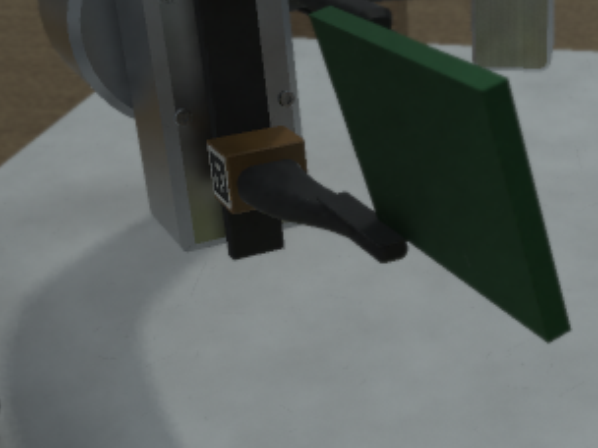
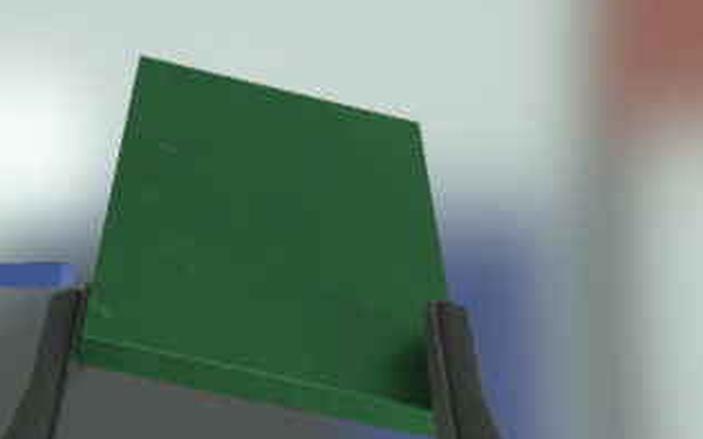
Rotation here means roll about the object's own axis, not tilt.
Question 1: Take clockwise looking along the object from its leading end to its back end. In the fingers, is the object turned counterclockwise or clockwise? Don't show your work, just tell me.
counterclockwise
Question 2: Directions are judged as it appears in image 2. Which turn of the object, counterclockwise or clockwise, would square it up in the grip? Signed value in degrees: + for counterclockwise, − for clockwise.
14
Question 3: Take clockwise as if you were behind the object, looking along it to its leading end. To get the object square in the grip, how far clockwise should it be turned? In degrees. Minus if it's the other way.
-14
